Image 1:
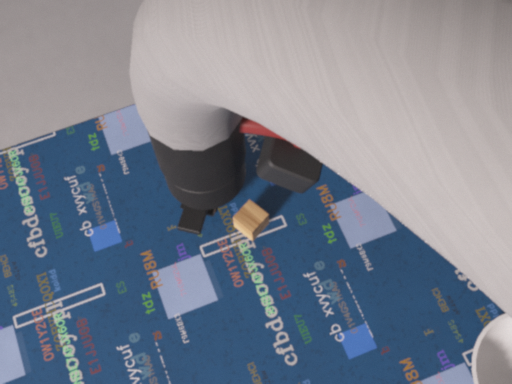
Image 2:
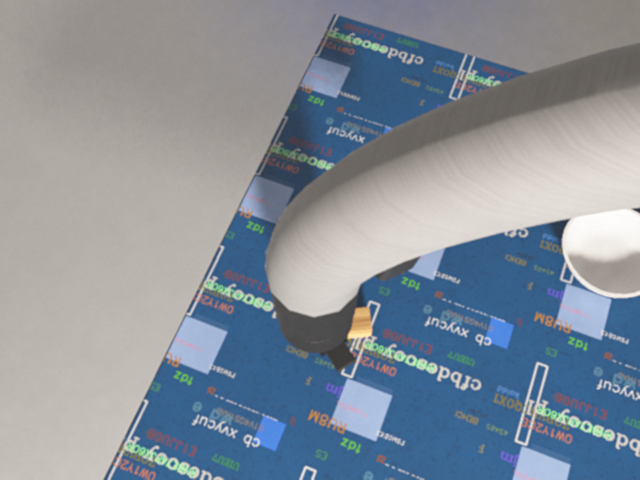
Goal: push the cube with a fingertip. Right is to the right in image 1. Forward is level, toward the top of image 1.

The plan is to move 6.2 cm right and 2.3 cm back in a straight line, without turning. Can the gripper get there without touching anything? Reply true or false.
false
